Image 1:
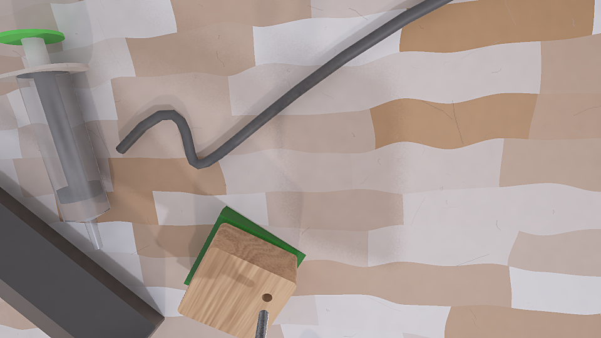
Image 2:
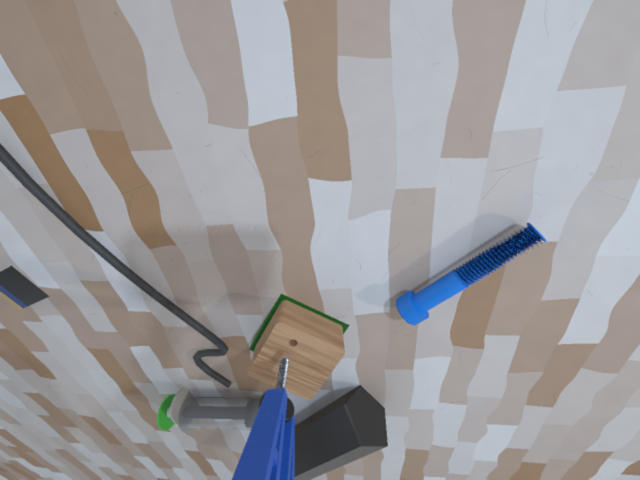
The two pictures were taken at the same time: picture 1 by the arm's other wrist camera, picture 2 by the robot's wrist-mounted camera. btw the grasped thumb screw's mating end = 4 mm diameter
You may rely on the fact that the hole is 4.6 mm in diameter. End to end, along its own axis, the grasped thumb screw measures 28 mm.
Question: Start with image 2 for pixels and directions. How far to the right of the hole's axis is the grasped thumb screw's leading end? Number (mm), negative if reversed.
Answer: -2.8
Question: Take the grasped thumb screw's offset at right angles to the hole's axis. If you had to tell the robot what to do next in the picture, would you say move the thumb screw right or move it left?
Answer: I'd say move it right.
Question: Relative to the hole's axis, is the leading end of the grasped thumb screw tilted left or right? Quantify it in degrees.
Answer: 0°
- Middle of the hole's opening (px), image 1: (267,297)
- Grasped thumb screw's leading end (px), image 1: (263,313)
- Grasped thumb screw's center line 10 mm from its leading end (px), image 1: (260,334)
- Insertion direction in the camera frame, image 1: [0.01, -0.35, 0.94]
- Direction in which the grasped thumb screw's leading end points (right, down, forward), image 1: [0.01, -0.35, 0.94]
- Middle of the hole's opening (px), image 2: (293,342)
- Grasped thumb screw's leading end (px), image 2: (284,360)
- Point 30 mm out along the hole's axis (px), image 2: (286,394)
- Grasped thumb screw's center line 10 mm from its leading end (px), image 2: (281,377)
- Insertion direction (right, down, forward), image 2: [0.01, -0.35, 0.94]
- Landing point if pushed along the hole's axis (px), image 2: (287,342)
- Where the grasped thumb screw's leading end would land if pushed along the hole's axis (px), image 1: (266,292)
